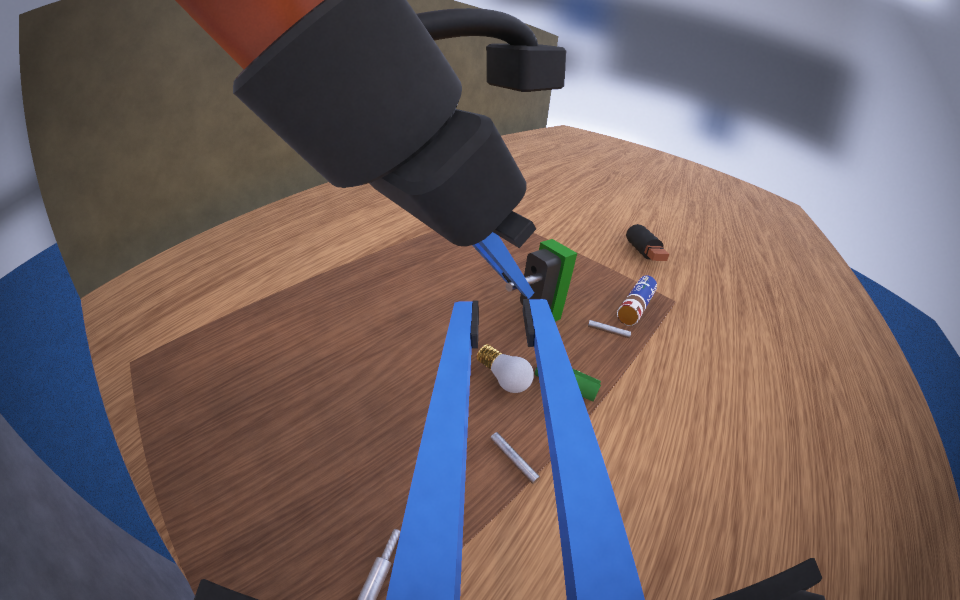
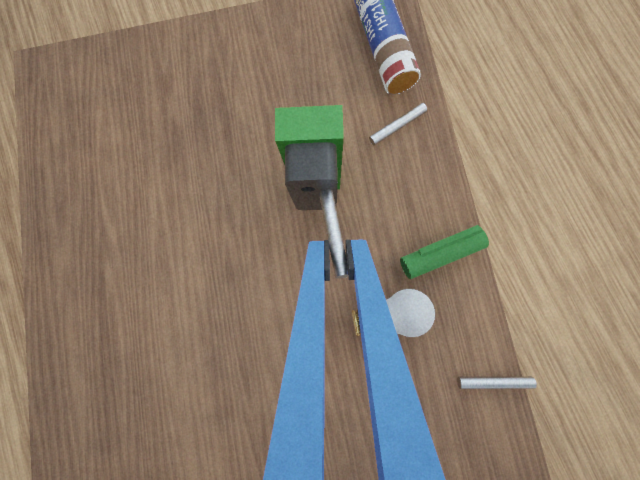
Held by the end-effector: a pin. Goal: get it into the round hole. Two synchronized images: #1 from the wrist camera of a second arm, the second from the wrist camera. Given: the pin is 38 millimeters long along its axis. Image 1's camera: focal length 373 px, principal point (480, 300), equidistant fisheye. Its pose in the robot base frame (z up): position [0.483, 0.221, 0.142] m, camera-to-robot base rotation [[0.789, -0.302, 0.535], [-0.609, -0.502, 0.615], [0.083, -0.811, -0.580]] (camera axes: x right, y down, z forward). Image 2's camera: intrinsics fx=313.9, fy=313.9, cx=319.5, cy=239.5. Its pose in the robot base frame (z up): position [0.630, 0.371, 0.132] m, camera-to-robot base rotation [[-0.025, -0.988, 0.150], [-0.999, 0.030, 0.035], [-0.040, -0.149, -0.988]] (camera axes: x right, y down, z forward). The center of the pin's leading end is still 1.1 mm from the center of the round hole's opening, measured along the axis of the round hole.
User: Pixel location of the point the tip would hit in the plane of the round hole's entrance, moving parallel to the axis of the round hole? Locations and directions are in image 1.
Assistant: (540, 276)

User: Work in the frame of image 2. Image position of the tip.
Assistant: (325, 192)

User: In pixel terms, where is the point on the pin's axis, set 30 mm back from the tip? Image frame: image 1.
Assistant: (515, 284)

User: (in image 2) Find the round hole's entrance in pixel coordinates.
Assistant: (308, 189)

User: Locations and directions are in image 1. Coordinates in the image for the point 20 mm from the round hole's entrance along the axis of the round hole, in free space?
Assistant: (514, 276)

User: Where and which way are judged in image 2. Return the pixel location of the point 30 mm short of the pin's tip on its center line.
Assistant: (338, 257)

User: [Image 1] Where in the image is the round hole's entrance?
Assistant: (533, 269)

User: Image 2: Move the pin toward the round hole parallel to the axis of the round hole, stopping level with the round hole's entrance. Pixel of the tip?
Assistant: (325, 190)

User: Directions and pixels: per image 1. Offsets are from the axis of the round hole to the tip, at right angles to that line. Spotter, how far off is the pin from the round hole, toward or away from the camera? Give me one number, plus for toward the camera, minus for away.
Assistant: +4.3 mm

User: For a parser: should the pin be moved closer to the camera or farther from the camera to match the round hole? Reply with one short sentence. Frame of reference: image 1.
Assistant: It should be moved farther from the camera.

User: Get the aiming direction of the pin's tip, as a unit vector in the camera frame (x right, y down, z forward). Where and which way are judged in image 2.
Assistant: [-0.17, -0.93, 0.32]

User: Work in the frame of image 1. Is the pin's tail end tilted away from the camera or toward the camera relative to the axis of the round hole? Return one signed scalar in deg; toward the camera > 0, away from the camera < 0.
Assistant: 13

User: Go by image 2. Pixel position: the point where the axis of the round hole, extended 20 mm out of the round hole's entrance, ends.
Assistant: (309, 235)

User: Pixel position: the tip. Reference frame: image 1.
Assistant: (539, 276)

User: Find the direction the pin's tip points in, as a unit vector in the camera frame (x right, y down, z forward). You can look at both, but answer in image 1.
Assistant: [0.66, -0.23, 0.71]

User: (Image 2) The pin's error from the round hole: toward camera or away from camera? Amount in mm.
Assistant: Away from camera, 1.6 mm.

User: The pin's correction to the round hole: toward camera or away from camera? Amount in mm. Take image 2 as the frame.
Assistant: Toward camera, 1.6 mm.

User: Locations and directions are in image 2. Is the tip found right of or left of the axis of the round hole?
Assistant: right

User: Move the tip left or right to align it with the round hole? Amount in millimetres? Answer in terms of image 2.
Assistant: left, 7.7 mm
